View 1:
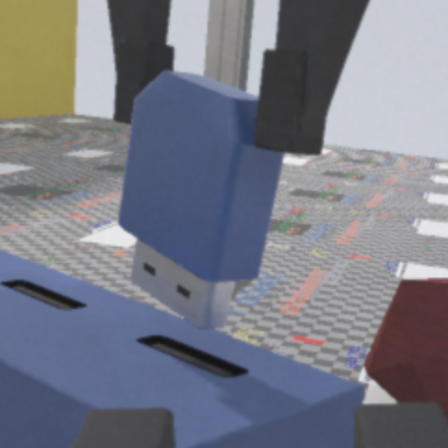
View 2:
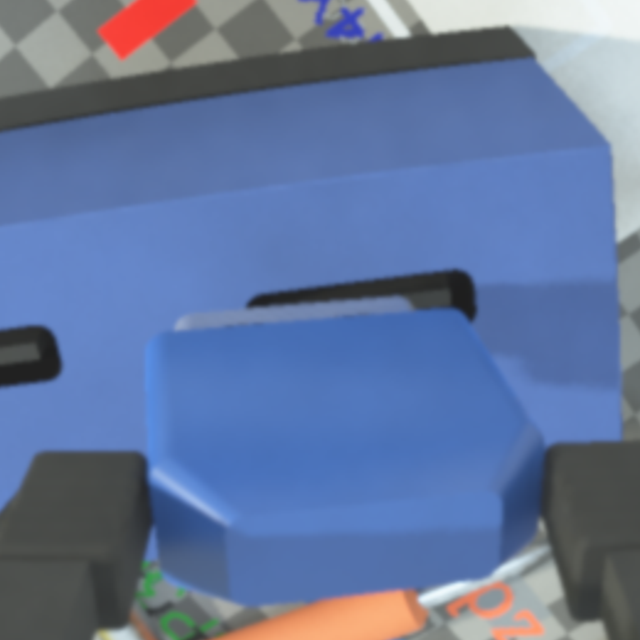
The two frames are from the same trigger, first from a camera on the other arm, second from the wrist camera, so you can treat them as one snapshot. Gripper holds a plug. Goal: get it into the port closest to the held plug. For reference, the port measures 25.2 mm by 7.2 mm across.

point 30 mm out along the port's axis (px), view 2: (373, 448)

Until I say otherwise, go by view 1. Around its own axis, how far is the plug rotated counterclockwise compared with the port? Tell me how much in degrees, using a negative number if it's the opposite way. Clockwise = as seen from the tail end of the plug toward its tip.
-6

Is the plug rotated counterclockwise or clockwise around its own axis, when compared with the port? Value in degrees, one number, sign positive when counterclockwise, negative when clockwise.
-6
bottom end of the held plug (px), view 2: (295, 333)

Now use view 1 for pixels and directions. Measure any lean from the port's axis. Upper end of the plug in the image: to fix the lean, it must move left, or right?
left

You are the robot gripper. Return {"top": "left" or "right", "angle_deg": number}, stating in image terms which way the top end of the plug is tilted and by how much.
{"top": "right", "angle_deg": 5}
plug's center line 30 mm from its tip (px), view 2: (344, 481)

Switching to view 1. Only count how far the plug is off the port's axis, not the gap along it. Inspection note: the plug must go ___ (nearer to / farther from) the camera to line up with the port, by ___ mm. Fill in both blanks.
Nearer to, 6.2 mm

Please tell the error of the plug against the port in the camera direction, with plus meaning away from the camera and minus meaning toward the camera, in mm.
+6.2 mm
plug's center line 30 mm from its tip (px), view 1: (204, 143)
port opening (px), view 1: (190, 355)
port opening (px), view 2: (361, 311)

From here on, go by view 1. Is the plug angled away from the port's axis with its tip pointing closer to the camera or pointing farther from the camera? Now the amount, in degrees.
farther, 6°
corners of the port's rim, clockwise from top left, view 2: (241, 295), (473, 266), (478, 326), (252, 355)
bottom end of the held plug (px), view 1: (176, 302)
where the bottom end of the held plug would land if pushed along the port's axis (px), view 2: (296, 303)
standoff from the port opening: 8.1 mm
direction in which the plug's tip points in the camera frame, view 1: [-0.20, 0.89, 0.40]
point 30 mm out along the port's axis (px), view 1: (203, 191)
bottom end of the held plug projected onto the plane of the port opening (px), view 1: (173, 343)
